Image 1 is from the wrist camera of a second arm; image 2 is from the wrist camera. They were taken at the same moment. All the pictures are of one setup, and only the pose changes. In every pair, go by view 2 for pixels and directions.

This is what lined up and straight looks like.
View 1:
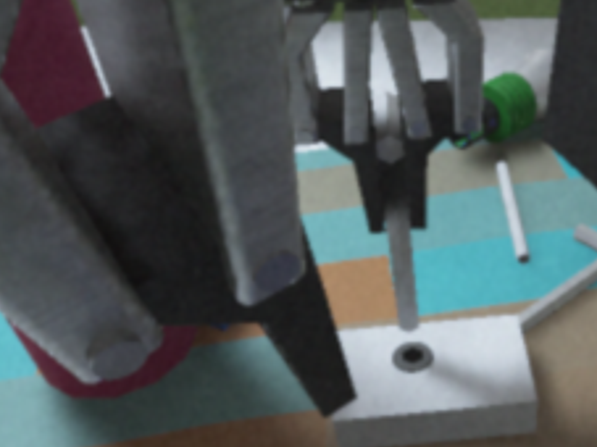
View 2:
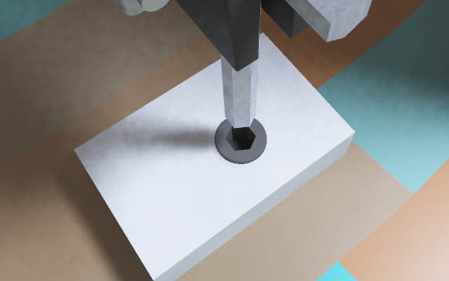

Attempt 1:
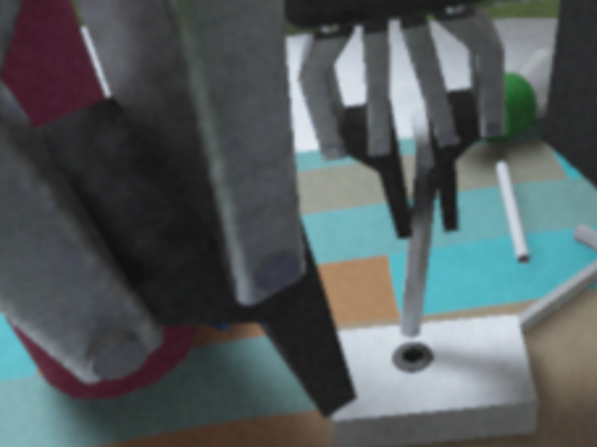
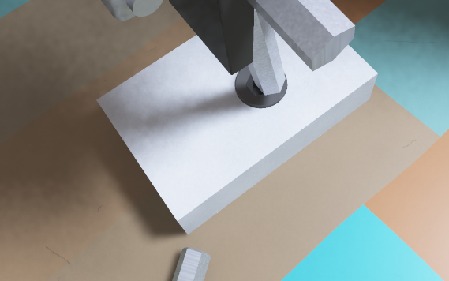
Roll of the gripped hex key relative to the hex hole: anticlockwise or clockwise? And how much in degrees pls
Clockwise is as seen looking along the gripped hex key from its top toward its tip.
0°
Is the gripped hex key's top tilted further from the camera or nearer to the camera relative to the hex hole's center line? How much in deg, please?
9° nearer
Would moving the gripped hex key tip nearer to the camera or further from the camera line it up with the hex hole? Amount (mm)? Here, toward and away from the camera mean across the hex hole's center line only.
4.3 mm further
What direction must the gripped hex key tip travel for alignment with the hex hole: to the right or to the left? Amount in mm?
3.1 mm left
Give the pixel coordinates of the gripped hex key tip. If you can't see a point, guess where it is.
(270, 82)
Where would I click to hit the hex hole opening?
(260, 82)
